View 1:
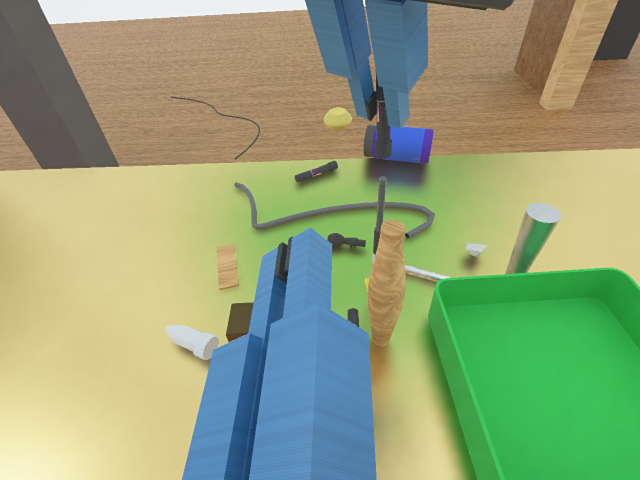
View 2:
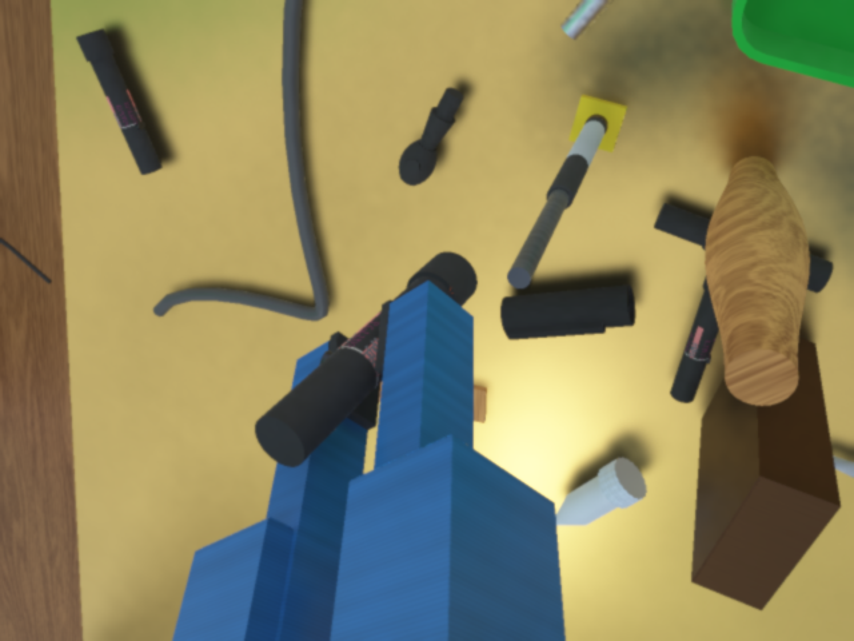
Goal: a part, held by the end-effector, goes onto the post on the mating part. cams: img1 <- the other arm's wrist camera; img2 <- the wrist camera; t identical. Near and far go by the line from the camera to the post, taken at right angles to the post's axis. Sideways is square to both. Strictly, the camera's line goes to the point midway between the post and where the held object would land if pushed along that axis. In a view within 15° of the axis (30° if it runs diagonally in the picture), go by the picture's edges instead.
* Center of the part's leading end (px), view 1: (383, 155)
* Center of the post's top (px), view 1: (382, 178)
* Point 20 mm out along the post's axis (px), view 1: (384, 154)
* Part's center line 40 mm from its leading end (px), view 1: (383, 98)
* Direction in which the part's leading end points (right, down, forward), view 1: [0.10, 0.82, 0.56]
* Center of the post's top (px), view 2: (518, 278)
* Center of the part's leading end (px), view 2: (453, 276)
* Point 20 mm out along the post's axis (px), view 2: (496, 321)
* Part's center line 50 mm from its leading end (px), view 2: (320, 403)
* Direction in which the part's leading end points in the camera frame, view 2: [0.47, -0.47, 0.74]
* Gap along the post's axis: 11.7 mm
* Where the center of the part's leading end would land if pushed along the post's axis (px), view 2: (468, 253)
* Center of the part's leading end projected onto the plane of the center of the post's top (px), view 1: (382, 168)

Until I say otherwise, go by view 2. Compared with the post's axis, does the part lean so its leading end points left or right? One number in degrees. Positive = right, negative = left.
8

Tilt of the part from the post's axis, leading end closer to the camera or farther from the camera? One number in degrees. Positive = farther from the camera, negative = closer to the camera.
-4

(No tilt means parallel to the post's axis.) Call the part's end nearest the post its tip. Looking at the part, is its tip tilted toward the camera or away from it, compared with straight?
toward

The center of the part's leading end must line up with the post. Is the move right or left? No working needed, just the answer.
Right

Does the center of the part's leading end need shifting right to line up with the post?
Yes

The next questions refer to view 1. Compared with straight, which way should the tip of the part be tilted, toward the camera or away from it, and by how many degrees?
Away from the camera, 8°

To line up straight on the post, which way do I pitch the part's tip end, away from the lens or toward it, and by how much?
Away from the lens, 8°
